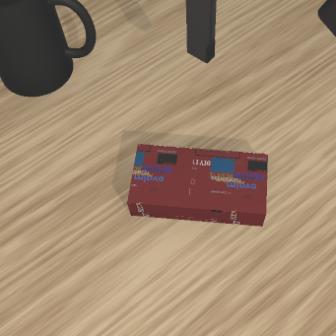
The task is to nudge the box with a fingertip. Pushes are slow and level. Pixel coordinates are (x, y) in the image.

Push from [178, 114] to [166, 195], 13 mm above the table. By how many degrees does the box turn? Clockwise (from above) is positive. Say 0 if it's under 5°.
-38

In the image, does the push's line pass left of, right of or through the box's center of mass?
Left of it

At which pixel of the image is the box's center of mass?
[199, 184]
